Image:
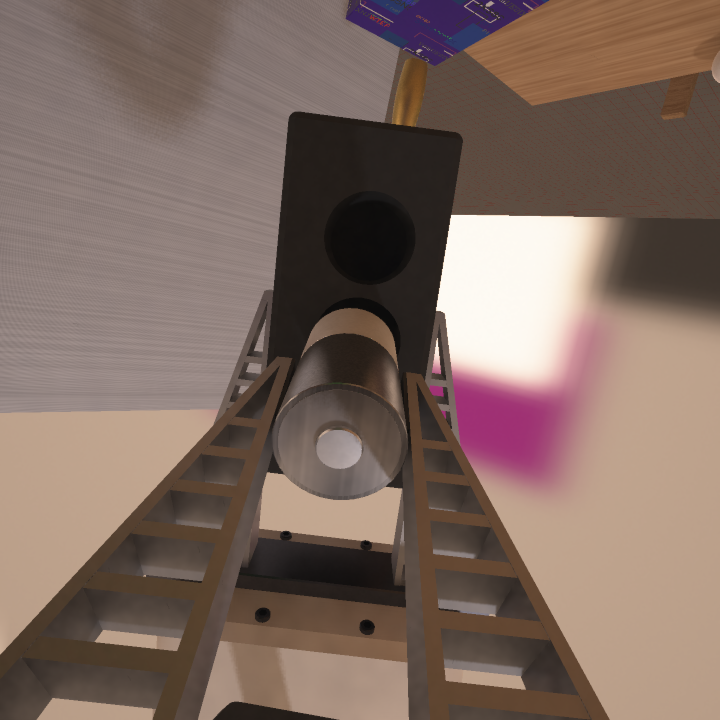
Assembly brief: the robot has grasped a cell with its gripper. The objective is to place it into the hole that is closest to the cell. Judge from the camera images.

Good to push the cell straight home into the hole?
Not yet. Swing the cell's rear end 10 degrees toward the top of the picture, pivoting on its tip. Move the cell 2 mm to the right and 2 mm toward the top of the picture. Then slide it straight in.
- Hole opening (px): [356, 341]
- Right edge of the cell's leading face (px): [395, 350]
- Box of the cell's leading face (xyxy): [307, 307, 395, 389]
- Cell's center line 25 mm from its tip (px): [346, 387]
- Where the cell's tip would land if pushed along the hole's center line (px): [351, 346]
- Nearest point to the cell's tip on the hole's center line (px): [356, 344]
